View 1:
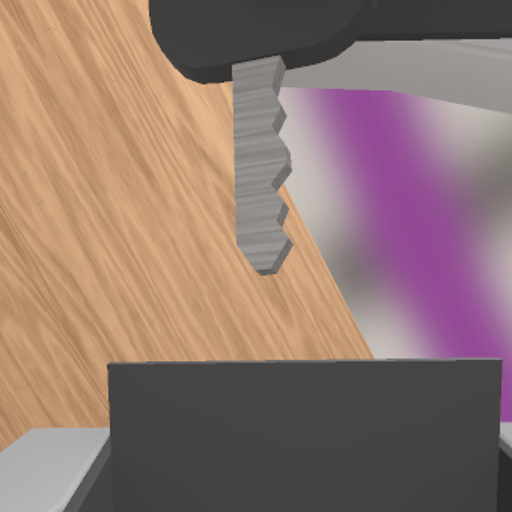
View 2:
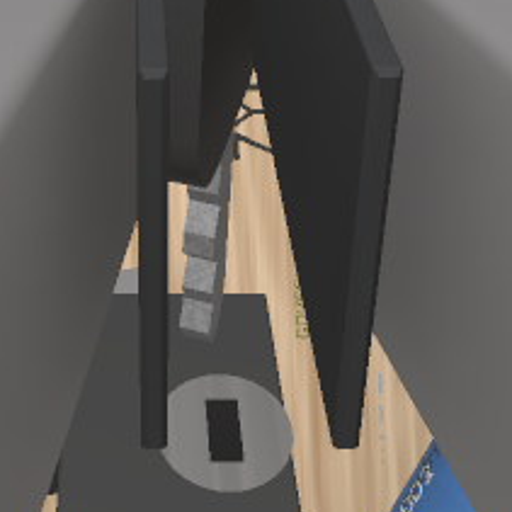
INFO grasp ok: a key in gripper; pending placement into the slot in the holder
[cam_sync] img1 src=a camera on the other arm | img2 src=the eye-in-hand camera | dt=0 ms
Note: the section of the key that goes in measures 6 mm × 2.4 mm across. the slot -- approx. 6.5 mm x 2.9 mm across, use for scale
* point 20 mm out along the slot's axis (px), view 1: (272, 193)
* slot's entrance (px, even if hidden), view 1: (274, 373)
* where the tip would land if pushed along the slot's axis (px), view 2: (198, 421)

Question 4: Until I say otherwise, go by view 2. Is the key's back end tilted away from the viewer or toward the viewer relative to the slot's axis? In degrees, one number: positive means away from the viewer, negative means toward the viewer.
1
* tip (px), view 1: (265, 272)

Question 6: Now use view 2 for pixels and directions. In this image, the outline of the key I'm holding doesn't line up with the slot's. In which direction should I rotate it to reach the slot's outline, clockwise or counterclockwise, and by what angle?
Counterclockwise, 17°.

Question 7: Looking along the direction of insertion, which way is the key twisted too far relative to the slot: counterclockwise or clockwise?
clockwise

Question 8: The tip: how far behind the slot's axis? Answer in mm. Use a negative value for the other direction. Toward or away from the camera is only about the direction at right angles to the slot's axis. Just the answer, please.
0.7

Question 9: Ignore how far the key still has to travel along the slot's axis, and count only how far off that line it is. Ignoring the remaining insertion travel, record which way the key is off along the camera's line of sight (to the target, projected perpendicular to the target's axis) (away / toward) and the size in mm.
Away, 0.7 mm

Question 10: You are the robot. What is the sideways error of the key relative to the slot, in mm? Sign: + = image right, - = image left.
-2.3 mm

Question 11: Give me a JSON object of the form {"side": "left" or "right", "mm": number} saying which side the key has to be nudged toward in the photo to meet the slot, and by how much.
{"side": "right", "mm": 2.3}
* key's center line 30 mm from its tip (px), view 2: (217, 22)
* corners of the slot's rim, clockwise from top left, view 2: (205, 399), (237, 399), (244, 462), (210, 462)
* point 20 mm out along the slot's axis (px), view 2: (231, 256)
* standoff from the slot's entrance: 10.9 mm
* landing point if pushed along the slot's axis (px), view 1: (266, 371)
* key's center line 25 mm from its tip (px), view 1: (261, 30)
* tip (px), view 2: (201, 331)
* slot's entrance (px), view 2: (224, 430)

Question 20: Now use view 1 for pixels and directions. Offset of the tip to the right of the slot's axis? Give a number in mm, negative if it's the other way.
-0.8
